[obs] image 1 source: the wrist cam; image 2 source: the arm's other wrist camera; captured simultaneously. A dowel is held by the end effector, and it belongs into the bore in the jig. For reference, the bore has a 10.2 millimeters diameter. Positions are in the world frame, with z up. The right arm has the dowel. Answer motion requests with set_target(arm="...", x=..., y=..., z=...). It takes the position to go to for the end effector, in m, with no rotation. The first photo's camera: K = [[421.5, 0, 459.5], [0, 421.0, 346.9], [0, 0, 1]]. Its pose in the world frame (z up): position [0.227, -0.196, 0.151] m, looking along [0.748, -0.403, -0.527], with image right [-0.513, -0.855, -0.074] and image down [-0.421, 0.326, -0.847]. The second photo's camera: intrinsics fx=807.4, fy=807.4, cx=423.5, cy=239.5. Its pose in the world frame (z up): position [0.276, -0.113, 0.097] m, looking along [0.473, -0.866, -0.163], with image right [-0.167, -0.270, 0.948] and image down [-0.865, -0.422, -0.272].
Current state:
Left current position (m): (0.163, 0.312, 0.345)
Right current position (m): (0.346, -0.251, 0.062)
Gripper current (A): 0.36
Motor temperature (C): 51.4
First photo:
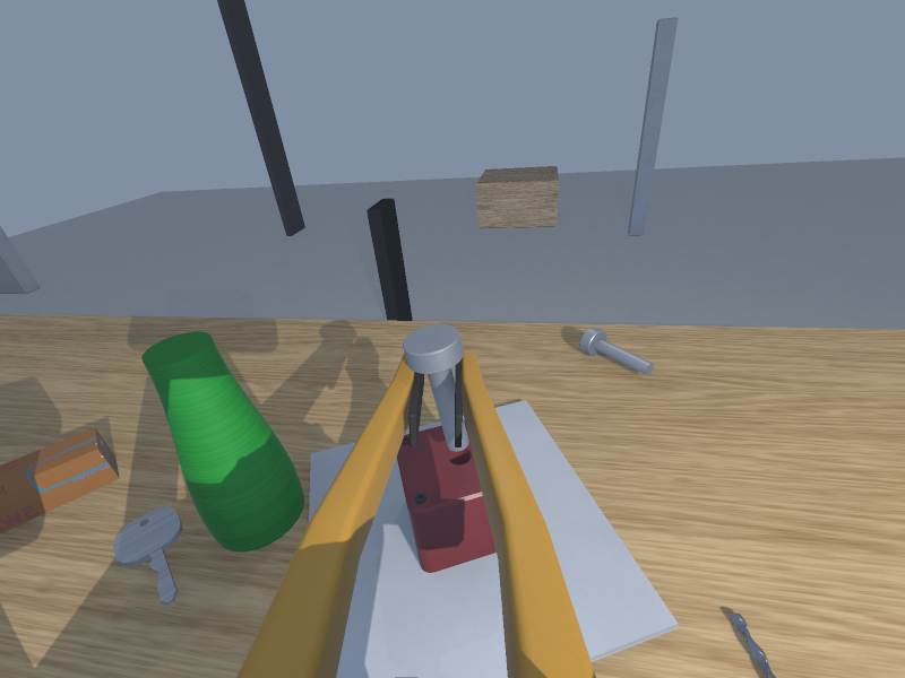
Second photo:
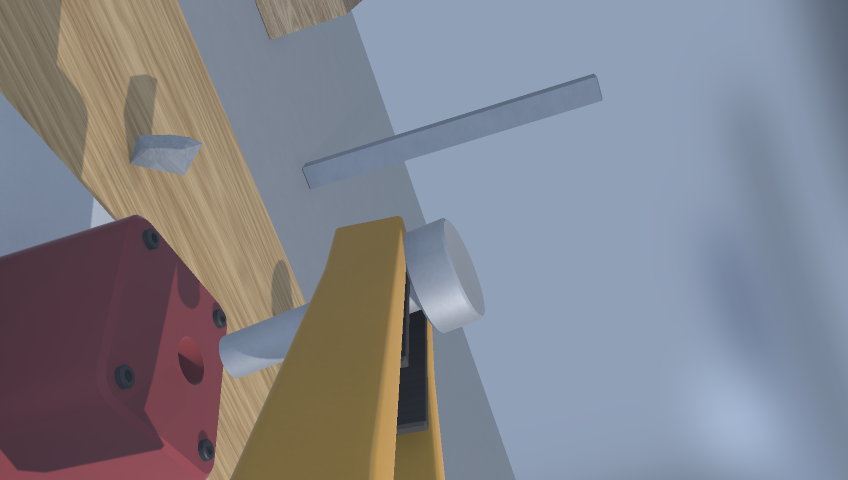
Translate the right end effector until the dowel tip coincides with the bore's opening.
set_target(arm="right", x=0.348, y=-0.252, z=0.053)
